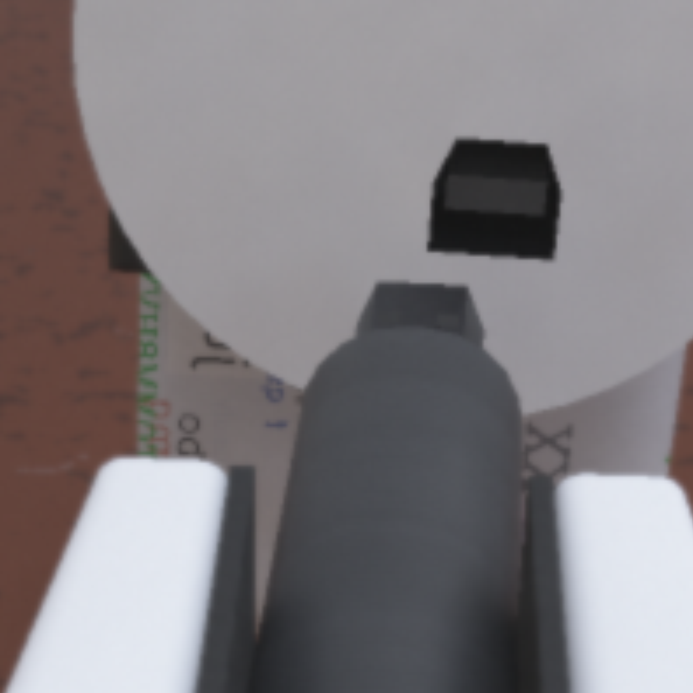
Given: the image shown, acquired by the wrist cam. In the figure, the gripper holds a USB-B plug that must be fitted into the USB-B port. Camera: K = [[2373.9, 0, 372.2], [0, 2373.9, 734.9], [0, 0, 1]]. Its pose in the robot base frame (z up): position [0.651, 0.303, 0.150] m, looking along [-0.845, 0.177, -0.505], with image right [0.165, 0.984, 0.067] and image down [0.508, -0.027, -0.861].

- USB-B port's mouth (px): (496, 199)
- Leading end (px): (420, 336)
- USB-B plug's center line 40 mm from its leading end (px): (385, 676)
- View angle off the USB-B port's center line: 18°
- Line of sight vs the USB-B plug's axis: 24°
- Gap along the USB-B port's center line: 7.0 mm
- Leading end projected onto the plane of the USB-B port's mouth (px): (420, 297)
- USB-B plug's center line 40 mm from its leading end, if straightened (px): (418, 634)
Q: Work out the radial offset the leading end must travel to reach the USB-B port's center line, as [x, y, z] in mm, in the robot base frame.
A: [0.8, 4.3, 6.9]
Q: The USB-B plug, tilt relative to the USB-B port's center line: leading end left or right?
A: Right
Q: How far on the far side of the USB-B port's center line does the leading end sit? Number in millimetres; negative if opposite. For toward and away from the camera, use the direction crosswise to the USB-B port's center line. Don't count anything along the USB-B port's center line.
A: 6.3
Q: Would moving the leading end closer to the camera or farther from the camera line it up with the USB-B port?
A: Closer
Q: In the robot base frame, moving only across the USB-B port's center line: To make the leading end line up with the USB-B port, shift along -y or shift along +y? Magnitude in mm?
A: +y, 4.3 mm
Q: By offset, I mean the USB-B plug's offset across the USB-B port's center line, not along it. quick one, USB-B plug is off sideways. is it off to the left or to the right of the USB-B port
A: to the left
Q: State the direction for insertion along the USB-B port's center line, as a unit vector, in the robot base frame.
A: [-0.98, 0.18, 0.00]
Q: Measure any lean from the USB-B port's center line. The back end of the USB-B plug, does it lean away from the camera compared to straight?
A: Yes
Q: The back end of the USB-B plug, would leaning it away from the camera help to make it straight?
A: No
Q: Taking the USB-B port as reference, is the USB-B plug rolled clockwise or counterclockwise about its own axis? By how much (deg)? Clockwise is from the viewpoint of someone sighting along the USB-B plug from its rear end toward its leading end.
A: Counterclockwise, 2°
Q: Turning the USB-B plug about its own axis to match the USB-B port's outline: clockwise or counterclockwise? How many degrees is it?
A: Clockwise, 2°
